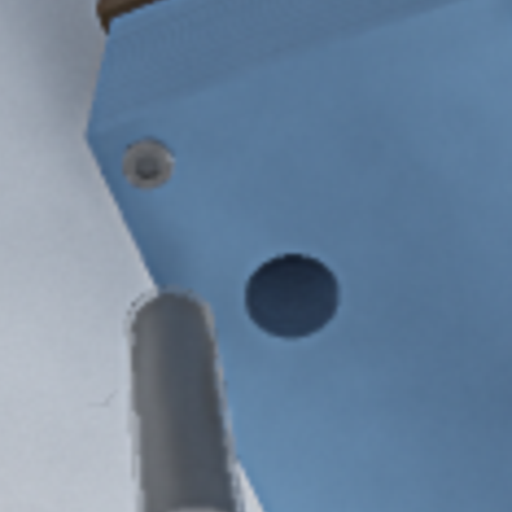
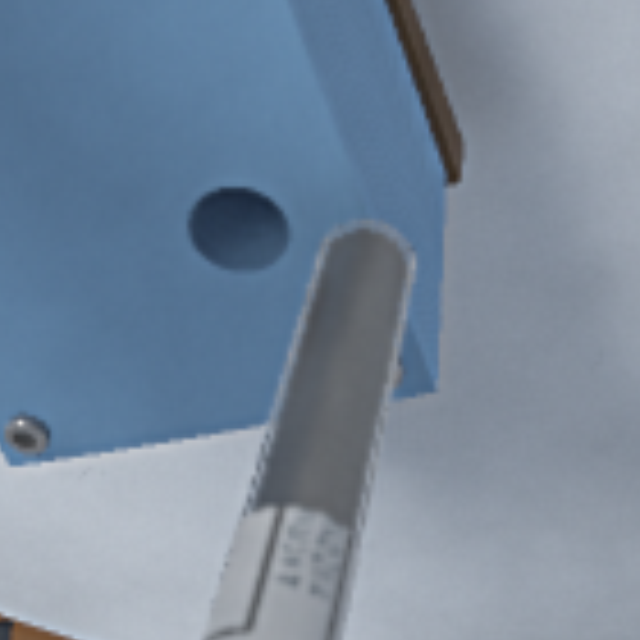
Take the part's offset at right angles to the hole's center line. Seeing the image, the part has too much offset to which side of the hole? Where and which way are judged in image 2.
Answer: The right
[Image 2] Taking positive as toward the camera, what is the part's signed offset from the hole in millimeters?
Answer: +2.7 mm
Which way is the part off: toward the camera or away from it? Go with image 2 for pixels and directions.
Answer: Toward the camera, 2.7 mm.
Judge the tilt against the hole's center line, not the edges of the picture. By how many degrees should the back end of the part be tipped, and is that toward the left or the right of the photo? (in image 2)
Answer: 3.7°, toward the right.
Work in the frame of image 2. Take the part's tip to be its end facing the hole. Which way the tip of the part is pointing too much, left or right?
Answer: It points too much to the right.
